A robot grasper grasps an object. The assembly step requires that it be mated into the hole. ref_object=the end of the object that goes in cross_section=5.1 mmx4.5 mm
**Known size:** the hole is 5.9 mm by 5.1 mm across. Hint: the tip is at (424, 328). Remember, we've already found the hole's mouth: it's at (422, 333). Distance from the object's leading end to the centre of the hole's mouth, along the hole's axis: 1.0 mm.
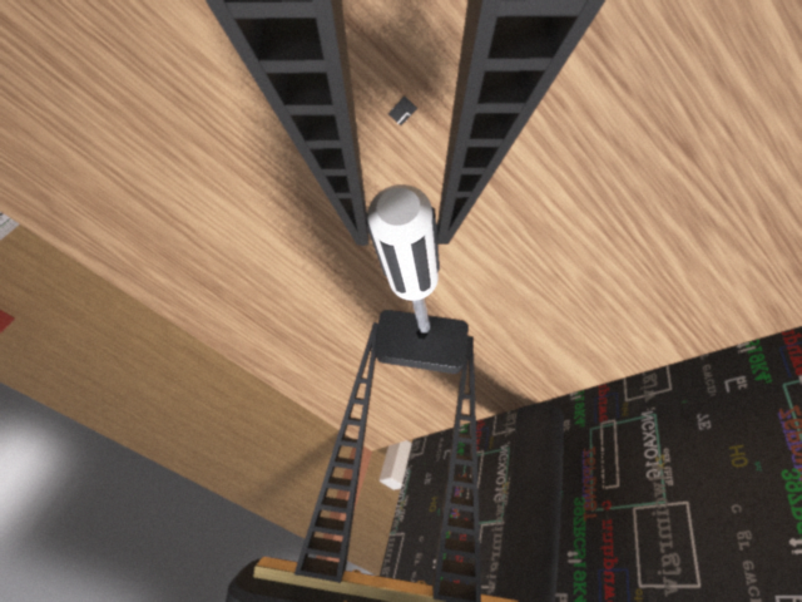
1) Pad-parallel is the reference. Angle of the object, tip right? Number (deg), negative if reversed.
6
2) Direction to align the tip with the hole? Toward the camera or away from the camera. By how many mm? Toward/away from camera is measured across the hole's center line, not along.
toward, 2.5 mm
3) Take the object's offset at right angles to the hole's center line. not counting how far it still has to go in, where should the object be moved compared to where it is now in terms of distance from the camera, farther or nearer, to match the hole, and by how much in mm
nearer, 2.5 mm
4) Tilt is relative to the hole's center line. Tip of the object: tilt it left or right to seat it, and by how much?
Left by 5°
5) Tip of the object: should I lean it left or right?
Left.
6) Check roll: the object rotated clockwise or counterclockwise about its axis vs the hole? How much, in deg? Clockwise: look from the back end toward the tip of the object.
Hard to tell from this view: probably between 9° clockwise and 20° counterclockwise. I'd look again from closer, or from another side.
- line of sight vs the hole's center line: 15°
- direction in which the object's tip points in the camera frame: [0.11, 0.33, 0.94]
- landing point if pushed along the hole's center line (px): (424, 328)
